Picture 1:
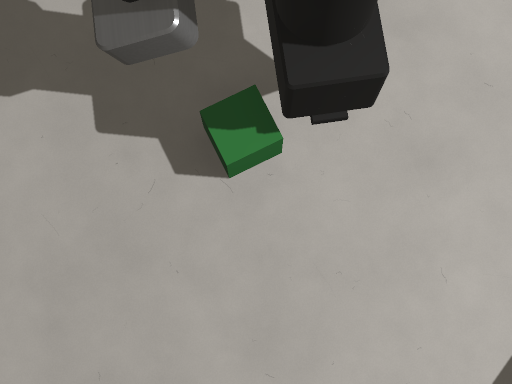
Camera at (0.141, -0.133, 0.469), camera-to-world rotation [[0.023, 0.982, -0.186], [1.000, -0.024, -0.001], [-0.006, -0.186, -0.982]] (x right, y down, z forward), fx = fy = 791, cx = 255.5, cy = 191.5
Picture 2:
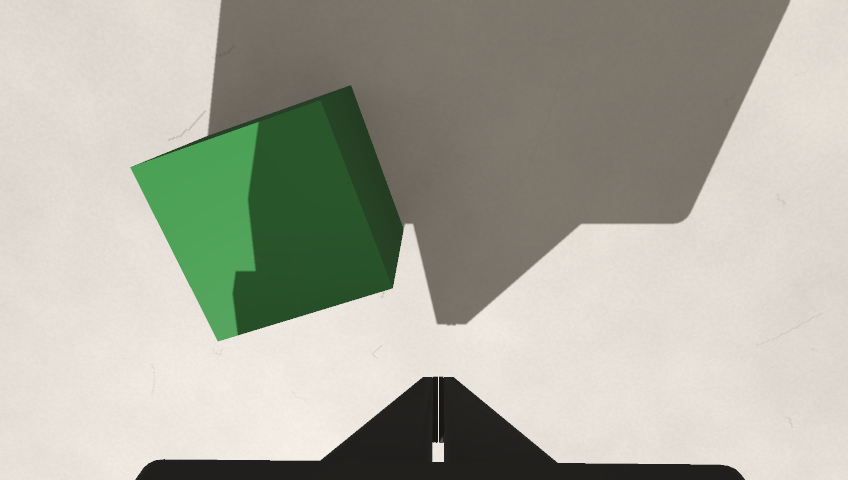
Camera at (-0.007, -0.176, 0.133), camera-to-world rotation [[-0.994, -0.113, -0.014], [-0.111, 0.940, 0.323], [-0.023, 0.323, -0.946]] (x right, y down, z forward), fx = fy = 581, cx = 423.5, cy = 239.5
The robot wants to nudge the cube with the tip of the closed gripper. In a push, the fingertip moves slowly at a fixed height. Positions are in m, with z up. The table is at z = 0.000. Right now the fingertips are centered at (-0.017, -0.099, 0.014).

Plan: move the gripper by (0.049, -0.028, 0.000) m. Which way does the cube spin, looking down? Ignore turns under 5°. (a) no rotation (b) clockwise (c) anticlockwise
b
